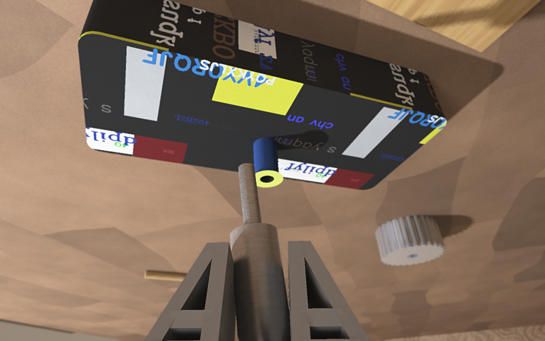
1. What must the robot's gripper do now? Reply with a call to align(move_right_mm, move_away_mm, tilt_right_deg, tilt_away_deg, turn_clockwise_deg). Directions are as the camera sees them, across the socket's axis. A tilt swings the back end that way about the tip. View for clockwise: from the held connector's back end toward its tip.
align(5.7, 24.6, -4, 0, 0)
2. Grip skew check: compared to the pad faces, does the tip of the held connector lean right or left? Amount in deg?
Left, 7°
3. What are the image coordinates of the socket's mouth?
(267, 179)
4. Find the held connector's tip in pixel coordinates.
(246, 165)
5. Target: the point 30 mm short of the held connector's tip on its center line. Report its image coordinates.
(259, 288)
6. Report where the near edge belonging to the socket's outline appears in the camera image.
(267, 175)
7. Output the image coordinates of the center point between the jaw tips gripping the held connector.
(260, 261)
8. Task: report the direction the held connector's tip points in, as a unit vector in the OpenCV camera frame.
[-0.13, -0.83, 0.54]
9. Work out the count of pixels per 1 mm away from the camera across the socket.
1.6
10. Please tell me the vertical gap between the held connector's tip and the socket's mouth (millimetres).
10.7 mm
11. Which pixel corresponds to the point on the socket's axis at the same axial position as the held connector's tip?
(268, 209)
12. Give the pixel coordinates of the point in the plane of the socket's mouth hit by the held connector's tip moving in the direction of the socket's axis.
(245, 131)
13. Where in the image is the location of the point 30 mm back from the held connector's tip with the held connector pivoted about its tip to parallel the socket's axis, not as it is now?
(248, 289)
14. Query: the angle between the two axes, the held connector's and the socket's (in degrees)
4°
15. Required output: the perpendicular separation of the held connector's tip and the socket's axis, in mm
25.2 mm
